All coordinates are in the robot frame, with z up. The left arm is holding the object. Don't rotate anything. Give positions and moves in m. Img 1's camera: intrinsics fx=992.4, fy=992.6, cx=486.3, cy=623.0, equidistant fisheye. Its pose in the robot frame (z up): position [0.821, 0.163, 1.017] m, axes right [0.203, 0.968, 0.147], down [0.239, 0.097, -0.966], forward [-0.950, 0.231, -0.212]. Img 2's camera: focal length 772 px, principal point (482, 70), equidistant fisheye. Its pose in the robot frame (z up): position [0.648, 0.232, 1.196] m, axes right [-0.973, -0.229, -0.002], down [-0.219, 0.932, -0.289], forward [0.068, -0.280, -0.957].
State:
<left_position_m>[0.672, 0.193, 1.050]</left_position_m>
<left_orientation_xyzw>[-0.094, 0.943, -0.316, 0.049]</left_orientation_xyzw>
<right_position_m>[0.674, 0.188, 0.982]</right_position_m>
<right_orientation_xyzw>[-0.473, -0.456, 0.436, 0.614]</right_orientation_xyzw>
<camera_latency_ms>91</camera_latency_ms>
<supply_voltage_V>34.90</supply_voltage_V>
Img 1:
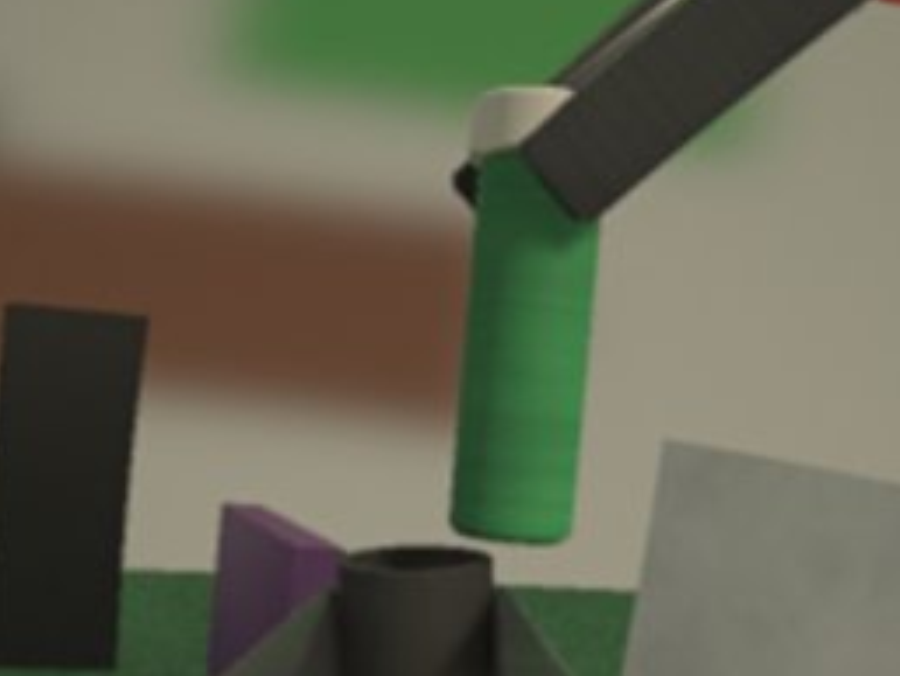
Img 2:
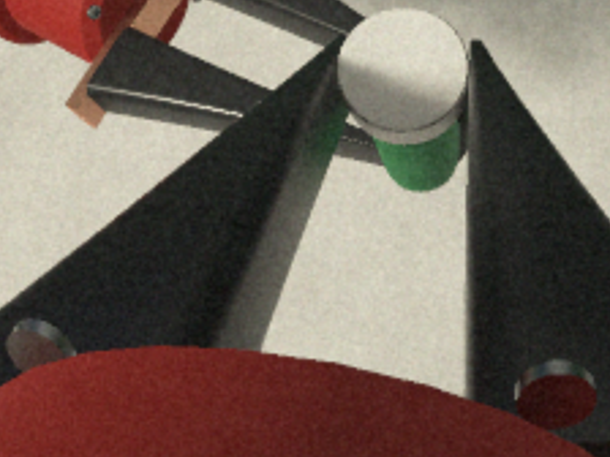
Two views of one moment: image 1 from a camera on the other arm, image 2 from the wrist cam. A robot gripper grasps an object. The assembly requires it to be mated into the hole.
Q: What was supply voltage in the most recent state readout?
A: 34.90 V
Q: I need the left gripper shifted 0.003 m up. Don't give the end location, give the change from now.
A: [0.000, 0.000, 0.003]
